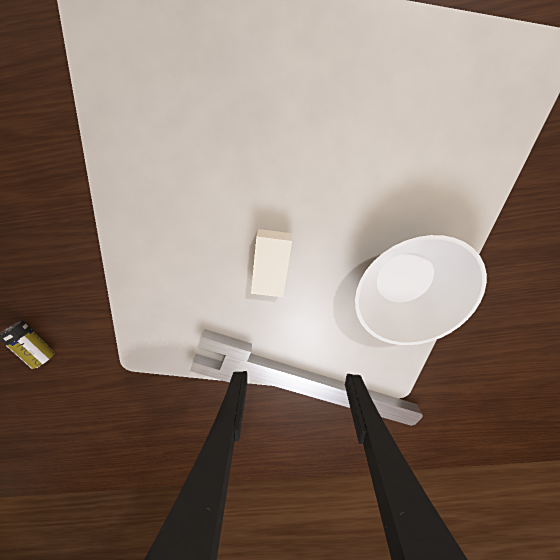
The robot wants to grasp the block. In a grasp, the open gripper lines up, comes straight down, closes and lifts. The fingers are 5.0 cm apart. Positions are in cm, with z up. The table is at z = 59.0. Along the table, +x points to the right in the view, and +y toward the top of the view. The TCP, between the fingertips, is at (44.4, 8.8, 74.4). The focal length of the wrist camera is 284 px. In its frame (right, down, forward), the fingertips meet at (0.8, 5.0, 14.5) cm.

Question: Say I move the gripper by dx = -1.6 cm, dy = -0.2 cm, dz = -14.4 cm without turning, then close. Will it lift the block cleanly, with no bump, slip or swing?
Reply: Yes.
